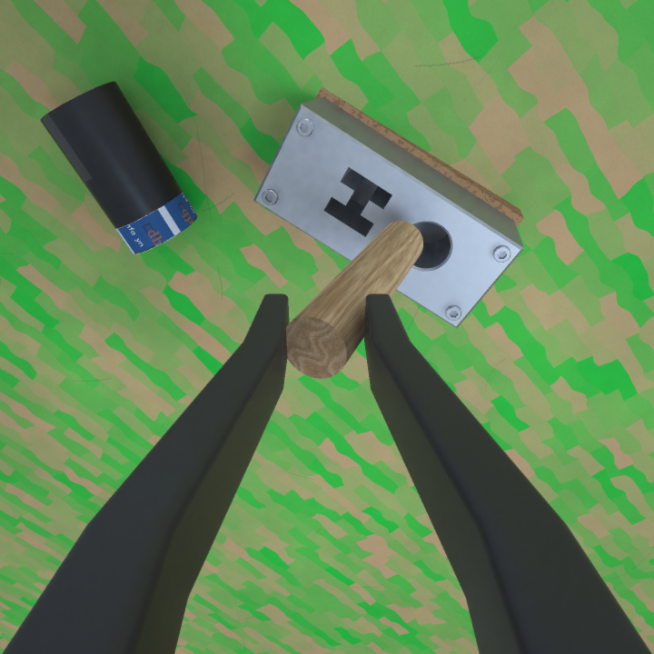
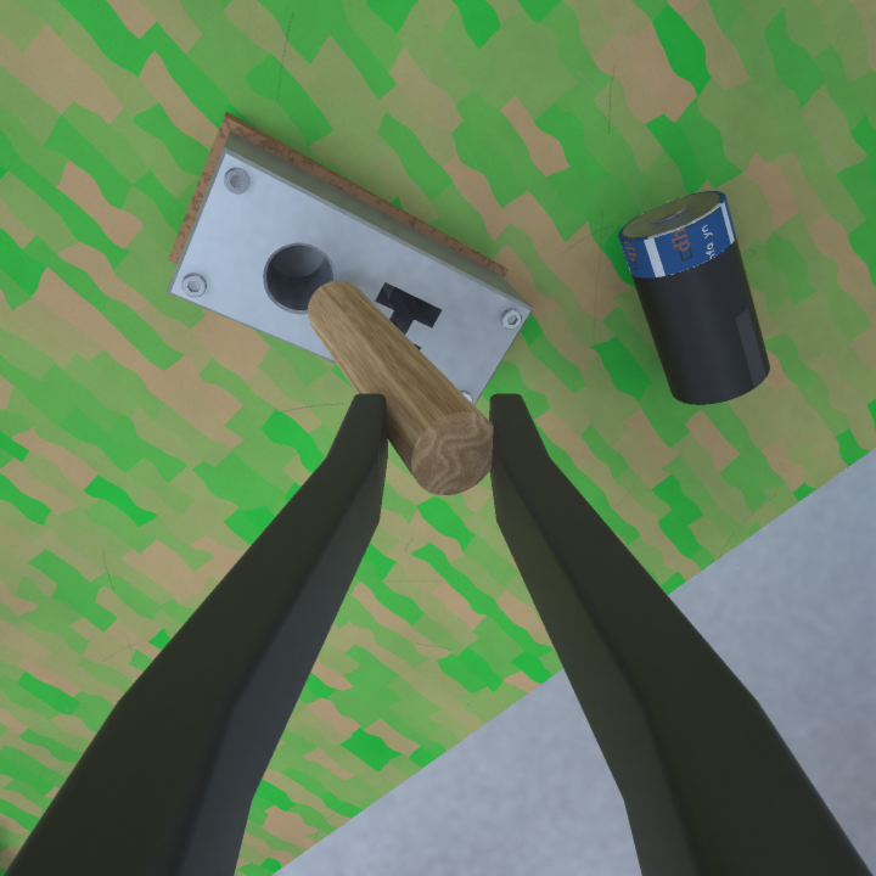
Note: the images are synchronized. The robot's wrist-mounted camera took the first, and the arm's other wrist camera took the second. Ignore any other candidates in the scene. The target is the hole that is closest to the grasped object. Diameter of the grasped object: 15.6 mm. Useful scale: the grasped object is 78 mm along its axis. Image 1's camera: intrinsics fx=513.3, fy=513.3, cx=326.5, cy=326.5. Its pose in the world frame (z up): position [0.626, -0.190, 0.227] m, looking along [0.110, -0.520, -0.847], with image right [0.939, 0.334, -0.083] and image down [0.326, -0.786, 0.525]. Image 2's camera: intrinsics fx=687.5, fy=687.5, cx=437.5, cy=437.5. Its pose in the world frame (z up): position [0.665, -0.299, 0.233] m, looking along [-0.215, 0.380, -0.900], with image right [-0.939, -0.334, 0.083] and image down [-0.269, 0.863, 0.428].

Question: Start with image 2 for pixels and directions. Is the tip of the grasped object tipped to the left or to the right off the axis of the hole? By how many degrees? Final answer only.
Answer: Left, 9°
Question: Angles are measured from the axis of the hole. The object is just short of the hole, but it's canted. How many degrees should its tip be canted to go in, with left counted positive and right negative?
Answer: -9°
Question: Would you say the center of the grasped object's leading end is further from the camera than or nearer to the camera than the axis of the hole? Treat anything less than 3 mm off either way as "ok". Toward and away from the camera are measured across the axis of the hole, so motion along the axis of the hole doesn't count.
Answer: Further
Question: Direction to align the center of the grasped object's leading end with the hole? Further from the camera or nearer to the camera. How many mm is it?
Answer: Nearer, 5.9 mm
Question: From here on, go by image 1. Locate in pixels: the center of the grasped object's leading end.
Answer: [401, 243]
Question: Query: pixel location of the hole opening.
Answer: [425, 246]
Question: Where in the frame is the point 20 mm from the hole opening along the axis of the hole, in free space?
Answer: [423, 265]
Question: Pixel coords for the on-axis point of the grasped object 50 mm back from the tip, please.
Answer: [354, 299]
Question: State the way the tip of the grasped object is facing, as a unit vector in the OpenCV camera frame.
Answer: [0.37, -0.44, 0.82]
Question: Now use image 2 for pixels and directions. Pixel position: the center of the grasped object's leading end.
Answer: [337, 310]
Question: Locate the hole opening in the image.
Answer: [300, 279]
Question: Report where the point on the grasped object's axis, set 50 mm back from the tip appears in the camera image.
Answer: [401, 388]
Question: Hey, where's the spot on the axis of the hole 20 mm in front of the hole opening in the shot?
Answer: [304, 303]
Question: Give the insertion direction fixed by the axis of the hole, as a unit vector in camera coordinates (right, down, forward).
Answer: [-0.22, -0.48, 0.85]
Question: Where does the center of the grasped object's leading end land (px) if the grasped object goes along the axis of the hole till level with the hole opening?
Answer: [333, 295]
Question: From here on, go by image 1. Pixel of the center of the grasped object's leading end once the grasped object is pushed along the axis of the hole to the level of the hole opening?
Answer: [404, 232]
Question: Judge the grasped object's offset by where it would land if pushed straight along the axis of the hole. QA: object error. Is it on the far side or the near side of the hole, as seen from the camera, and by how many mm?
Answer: Near side, 3.8 mm
